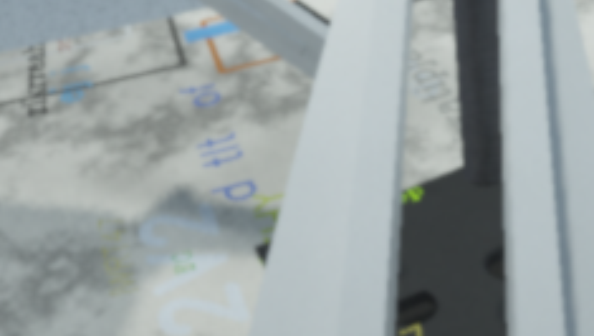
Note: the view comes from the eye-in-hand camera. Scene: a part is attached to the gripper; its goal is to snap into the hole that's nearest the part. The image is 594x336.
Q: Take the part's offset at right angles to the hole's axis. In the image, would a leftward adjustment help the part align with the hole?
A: No
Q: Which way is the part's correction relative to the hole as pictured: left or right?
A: Right
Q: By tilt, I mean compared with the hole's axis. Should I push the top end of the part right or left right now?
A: Left
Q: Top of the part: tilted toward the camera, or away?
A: Away
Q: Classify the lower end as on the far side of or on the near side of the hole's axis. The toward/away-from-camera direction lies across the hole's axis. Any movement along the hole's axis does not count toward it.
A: far side
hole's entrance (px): (508, 262)
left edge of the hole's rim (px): (484, 264)
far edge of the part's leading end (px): (484, 169)
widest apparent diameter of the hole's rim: 48 px
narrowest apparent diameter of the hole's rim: 31 px
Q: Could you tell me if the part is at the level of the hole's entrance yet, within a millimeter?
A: no
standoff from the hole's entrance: 20 mm
